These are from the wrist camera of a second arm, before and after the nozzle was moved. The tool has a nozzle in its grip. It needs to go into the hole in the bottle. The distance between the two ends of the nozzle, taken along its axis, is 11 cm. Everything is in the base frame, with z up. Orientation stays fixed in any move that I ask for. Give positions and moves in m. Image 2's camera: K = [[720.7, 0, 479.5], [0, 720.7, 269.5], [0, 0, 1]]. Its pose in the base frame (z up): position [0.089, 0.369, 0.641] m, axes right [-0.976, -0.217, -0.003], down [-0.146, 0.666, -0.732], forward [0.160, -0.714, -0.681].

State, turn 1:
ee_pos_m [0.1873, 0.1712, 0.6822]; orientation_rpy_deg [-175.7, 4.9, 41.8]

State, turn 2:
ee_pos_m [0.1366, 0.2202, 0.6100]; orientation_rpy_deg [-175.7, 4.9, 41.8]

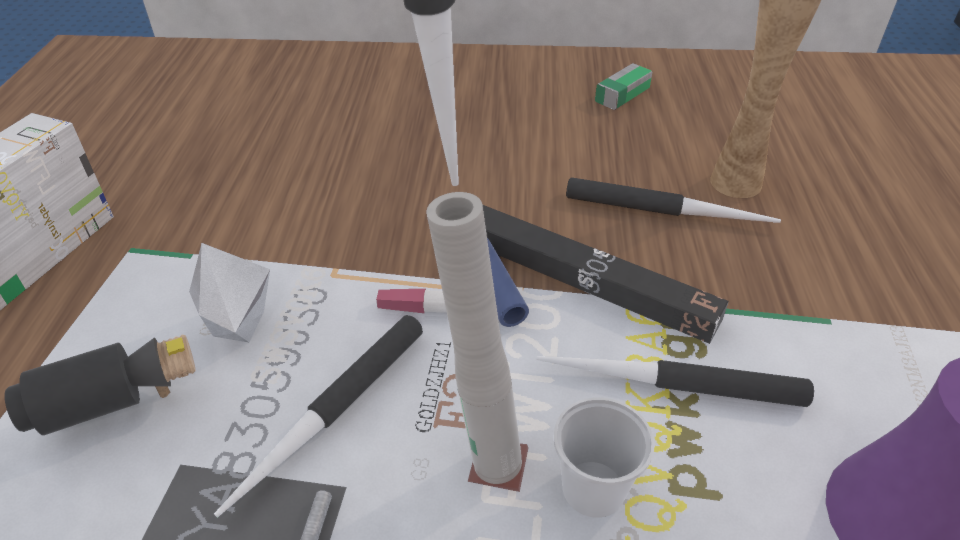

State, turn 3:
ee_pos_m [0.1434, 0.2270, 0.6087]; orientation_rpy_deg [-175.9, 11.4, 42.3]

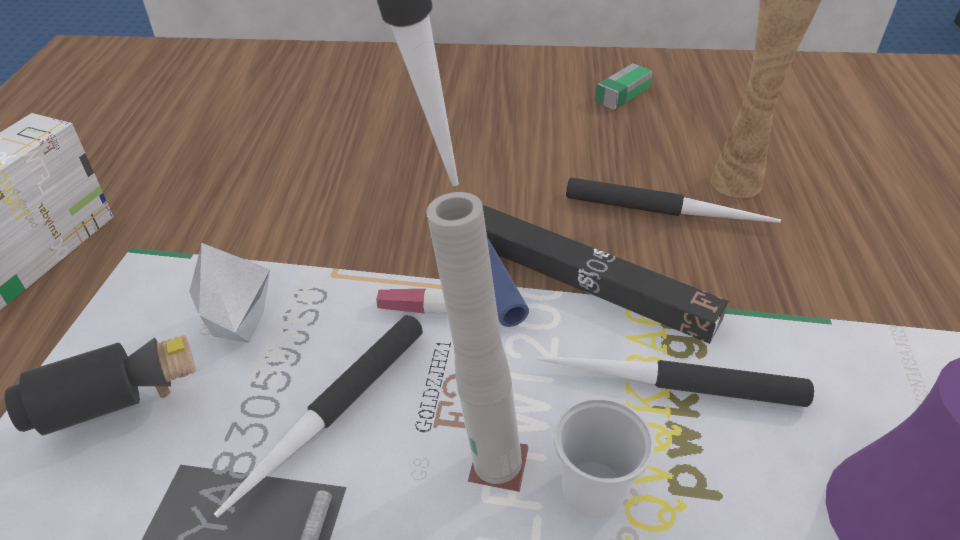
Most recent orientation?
[-175.9, 11.4, 42.3]
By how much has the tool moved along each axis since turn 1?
[-0.0439, 0.0558, -0.0735]
